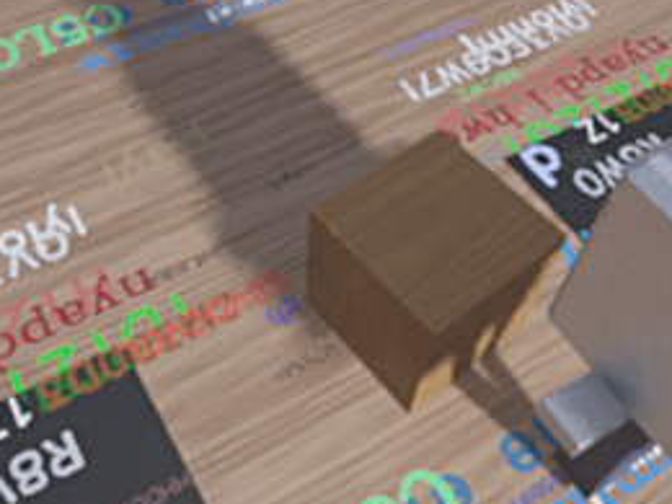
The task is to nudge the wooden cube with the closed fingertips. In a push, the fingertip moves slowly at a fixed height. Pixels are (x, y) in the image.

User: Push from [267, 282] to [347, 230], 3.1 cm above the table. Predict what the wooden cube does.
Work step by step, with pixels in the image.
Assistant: In the image, it goes mostly right.
The center of mass is at [424, 271]. Projected to the push's height, it's at [425, 267].
The push's line passes above the center of mass.
Pushing right, above the center of mass, turns it clockwise.
Answer: It slides, and turns clockwise by about 25° (seen from above).
